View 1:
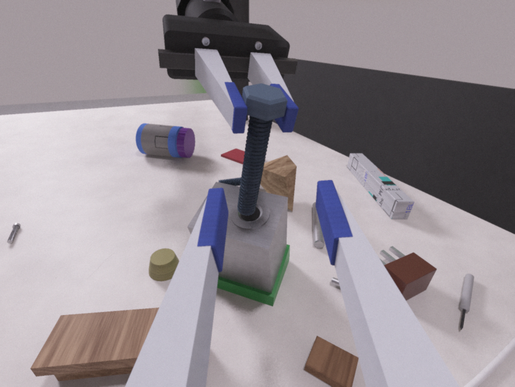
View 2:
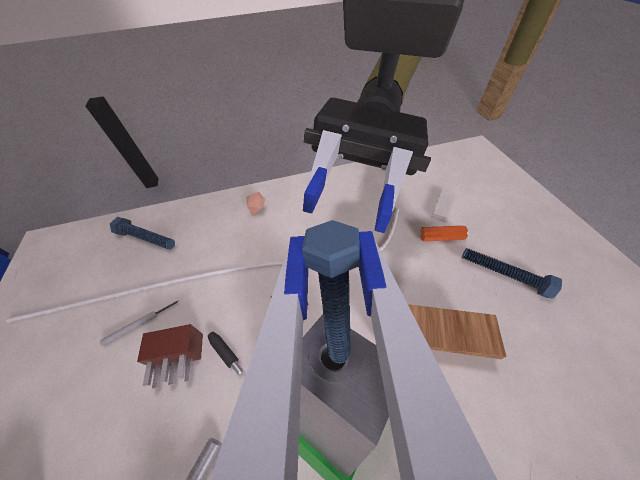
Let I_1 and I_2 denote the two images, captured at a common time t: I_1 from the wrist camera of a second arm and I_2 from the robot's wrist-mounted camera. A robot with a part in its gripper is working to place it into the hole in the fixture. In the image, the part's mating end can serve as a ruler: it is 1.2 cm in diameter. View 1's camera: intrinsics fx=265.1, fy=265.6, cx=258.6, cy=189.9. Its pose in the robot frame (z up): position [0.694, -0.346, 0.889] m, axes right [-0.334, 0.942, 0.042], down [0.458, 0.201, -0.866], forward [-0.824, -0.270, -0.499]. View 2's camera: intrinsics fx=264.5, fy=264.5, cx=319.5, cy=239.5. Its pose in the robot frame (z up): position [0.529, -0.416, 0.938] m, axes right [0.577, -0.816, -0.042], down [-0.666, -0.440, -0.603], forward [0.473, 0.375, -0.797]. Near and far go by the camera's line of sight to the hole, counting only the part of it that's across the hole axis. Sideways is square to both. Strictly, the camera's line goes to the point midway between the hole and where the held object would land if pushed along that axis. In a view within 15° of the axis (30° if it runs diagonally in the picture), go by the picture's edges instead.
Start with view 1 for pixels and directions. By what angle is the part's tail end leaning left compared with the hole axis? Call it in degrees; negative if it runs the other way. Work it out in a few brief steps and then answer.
Tip at (246, 209)
50 mm back along its center line: (256, 143)
If it were straight, that would be at (236, 146)
The difference has a component of 20.5 px right
At about 1.94 px/mm, that's 20.5 / 1.94 = 10.6 mm
Its tail end leans asin(10.6 / 50) = 12° that way, so its tip points left
Answer: -12

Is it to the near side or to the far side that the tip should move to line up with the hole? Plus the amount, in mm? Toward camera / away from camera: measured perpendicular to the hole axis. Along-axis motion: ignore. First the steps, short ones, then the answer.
View 1: tip at (246, 209), hole at (250, 212)
View 2: tip at (339, 352), hole at (333, 356)
Let g be the gap along the axis, d the offset away from view 1's camera, and s the offset to the right in view 1
s ≈ -2.3 mm
In view 1 it looks 2.2 mm out along the axis: 0.63 g + 0.78 d + 0.01 s = 2.2
In view 2 it looks 2.7 mm out along the axis: 0.49 g - 0.85 d - 0.19 s = 2.7
Solving: g = 4.0 mm, d = -0.4 mm
Answer: far side, 0.4 mm

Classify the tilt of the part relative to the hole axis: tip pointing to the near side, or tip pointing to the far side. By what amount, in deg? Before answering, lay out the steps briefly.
Tip at (246, 209)
50 mm back along its center line: (256, 143)
If it were straight, that would be at (236, 146)
The difference has a component of 2.5 px to the far side
At about 1.18 px/mm, that's 2.5 / 1.18 = 2.1 mm
Its tail end leans asin(2.1 / 50) = 2° that way, so its tip points to the near side
Answer: near side, 2 deg

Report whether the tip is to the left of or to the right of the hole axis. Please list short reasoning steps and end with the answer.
Tip at (246, 209), hole at (250, 212)
Gap along the axis ≈ 4.0 mm
Pushed straight in, it lands at (246, 213)
Its miss has a component of 3.4 px left
Scale that way ≈ 1.52 px/mm
Offset = 3.4 / 1.52 = 2.2 mm
Answer: left
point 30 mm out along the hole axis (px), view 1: (245, 179)
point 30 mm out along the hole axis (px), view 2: (344, 323)
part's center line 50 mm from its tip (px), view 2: (334, 290)
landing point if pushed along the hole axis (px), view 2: (338, 356)

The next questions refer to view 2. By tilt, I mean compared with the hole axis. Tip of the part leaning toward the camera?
No

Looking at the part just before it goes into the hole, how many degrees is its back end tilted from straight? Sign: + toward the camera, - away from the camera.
+5°
